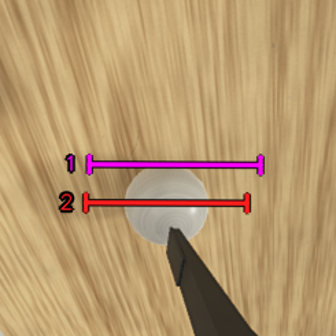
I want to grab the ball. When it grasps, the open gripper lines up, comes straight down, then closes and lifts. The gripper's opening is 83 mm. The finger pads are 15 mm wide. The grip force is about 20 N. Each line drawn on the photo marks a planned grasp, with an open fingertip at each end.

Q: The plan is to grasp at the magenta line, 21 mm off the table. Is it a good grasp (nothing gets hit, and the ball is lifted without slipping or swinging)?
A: No.
